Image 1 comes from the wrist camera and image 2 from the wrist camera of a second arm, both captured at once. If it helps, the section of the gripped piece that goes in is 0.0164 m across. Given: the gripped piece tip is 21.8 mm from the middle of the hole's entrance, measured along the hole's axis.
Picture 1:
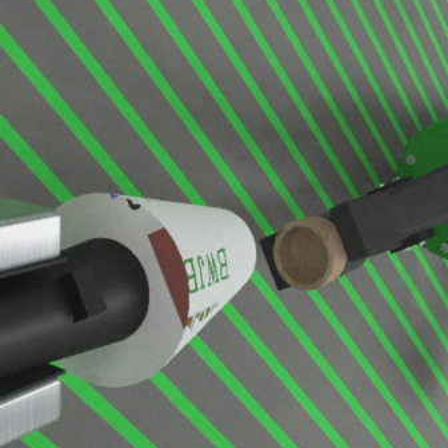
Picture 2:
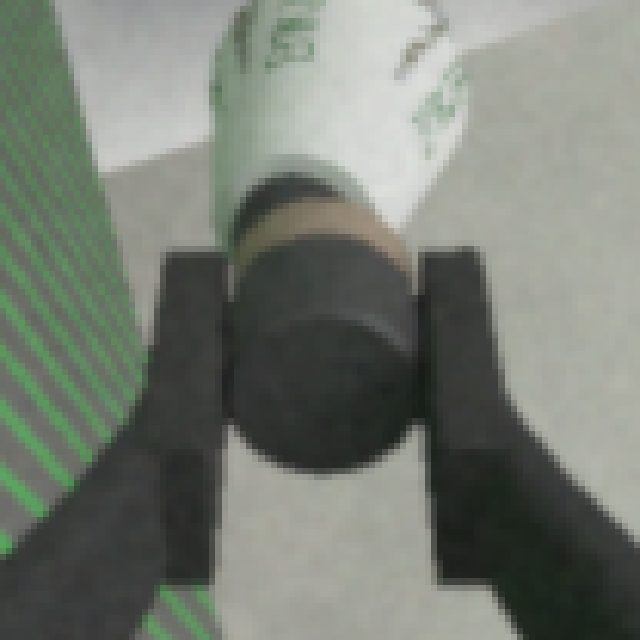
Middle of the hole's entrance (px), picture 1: (302, 255)
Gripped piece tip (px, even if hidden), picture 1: (231, 246)
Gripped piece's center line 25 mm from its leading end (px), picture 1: (173, 266)
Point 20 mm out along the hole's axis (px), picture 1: (259, 272)
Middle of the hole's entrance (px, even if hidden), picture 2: (322, 278)
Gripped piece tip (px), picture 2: (288, 256)
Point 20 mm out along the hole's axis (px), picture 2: (322, 197)
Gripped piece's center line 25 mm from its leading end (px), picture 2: (316, 165)
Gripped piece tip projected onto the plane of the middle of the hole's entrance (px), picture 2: (286, 348)
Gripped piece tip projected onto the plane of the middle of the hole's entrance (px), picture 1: (279, 230)

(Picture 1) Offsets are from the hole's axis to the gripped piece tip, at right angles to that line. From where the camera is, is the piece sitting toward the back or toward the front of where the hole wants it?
back

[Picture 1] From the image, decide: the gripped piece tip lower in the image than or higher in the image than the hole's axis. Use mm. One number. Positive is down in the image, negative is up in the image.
-9.0

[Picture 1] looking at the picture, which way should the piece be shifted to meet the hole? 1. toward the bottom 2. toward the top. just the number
1

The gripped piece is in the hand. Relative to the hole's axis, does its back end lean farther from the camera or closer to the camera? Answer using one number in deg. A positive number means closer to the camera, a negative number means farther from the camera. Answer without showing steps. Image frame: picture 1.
8

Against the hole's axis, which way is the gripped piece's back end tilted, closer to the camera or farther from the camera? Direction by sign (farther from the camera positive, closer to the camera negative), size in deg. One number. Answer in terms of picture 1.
-8

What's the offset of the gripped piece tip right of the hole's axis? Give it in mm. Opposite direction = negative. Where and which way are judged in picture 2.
-4.0

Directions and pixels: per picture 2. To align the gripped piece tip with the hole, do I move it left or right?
Right
